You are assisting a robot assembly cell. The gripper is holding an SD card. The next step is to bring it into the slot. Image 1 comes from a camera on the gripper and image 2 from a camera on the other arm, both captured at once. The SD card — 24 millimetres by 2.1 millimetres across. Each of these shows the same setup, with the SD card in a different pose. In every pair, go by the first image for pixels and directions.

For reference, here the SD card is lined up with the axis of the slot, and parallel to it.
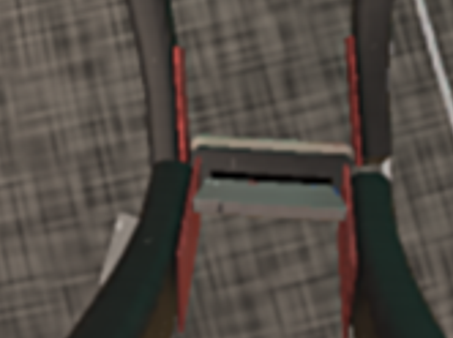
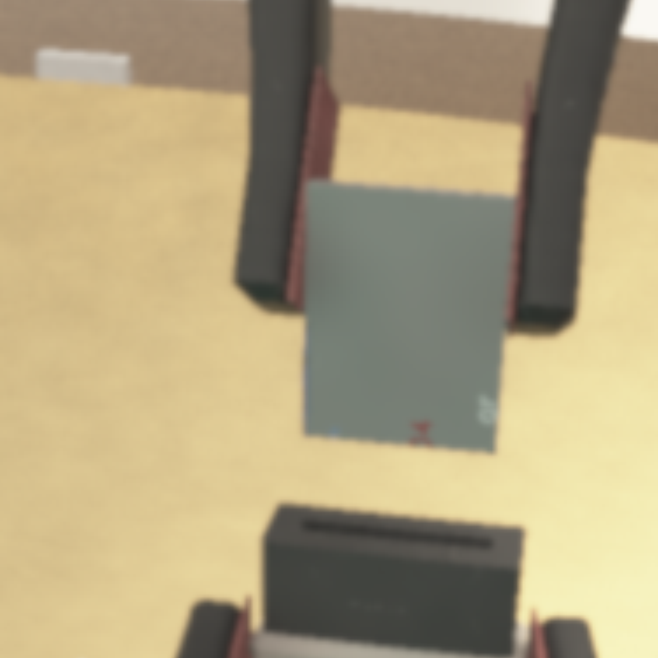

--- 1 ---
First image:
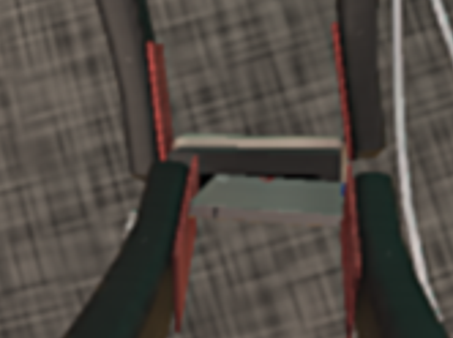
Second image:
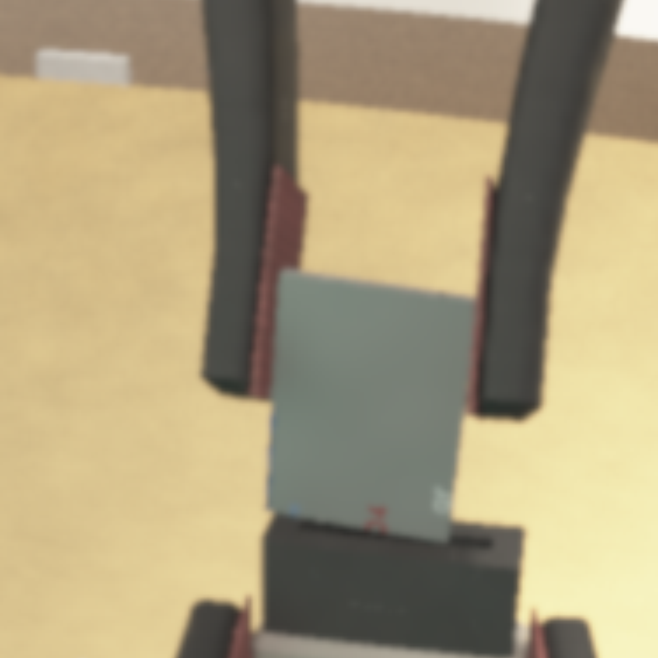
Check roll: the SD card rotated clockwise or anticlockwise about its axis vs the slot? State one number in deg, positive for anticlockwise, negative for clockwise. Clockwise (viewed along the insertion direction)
-3
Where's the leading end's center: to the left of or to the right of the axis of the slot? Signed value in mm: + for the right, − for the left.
5.1
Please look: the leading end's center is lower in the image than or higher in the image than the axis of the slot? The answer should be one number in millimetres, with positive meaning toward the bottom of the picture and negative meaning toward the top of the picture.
0.2
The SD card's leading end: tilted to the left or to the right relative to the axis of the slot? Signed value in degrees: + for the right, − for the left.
3
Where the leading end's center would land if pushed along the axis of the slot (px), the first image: (281, 183)
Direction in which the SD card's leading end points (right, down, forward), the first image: [0.03, 0.09, 1.00]

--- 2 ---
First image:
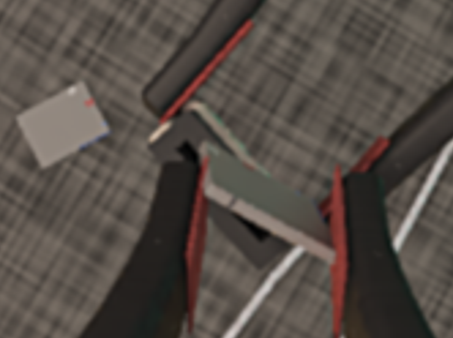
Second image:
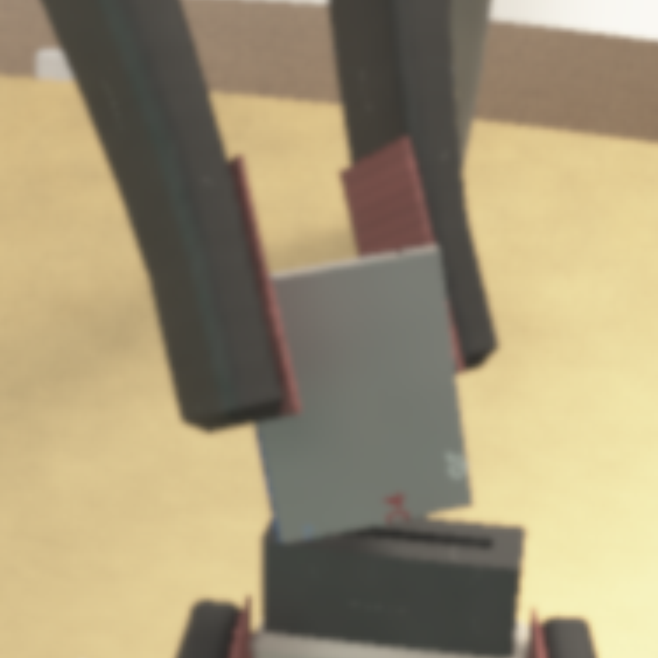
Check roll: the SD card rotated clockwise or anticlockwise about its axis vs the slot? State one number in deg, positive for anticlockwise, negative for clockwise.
17
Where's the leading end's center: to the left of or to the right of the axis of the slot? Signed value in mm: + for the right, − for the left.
6.7
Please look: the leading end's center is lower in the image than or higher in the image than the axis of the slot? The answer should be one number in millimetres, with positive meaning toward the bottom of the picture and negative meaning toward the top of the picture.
-3.9
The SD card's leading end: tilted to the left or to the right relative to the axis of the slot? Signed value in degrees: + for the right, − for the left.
-6
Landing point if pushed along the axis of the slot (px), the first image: (257, 172)
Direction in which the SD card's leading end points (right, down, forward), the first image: [-0.16, -0.02, 0.99]

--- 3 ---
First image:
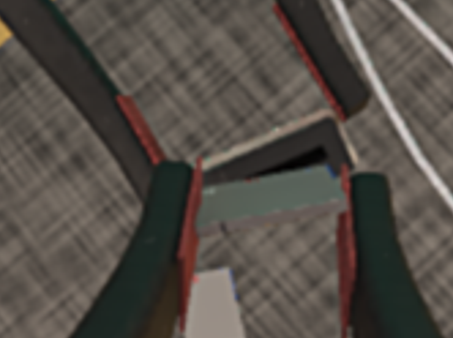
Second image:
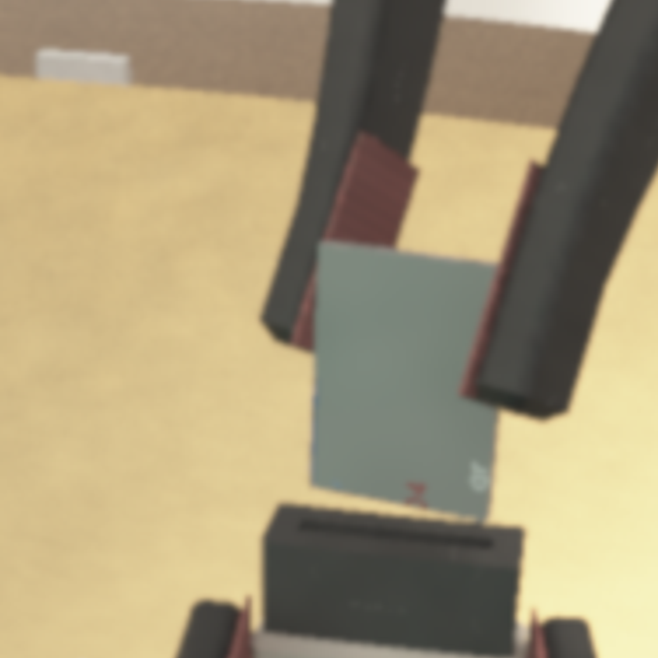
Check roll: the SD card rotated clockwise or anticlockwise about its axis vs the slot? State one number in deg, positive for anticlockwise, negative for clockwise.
-14
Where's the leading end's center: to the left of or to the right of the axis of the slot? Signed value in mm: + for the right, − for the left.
0.1
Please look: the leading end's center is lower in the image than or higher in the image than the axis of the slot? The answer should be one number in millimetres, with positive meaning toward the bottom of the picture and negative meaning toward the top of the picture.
0.5
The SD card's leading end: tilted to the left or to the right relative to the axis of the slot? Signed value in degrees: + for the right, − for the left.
-2
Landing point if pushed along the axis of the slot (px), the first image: (267, 179)
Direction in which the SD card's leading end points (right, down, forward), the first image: [-0.09, 0.06, 0.99]

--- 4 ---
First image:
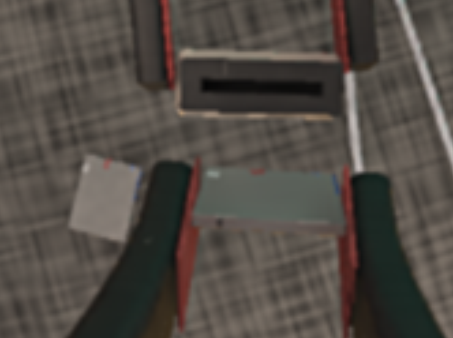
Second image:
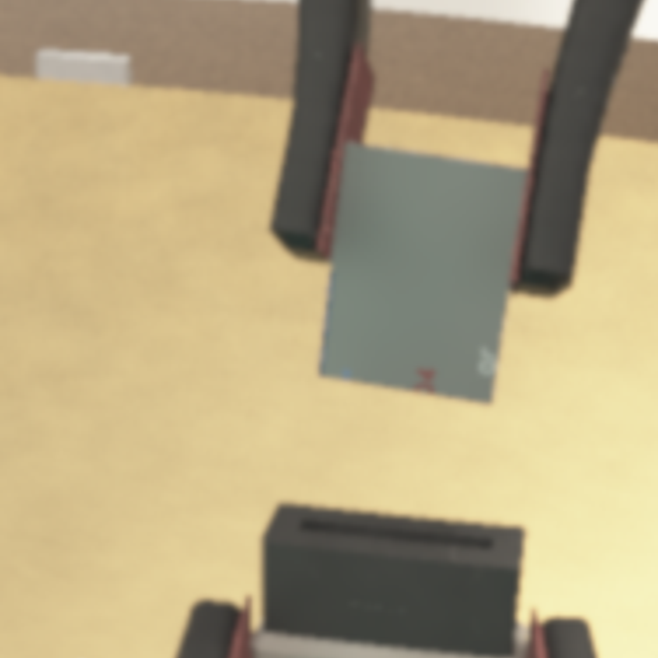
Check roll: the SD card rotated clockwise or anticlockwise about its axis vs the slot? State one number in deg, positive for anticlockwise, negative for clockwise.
-2
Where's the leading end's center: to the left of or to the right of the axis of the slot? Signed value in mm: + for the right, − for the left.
1.1
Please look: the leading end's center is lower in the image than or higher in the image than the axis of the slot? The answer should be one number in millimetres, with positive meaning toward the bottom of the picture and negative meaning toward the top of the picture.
16.2
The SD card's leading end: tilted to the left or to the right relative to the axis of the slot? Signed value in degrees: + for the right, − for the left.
4
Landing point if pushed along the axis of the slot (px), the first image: (267, 166)
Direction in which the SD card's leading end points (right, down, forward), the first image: [-0.05, -0.02, 1.00]
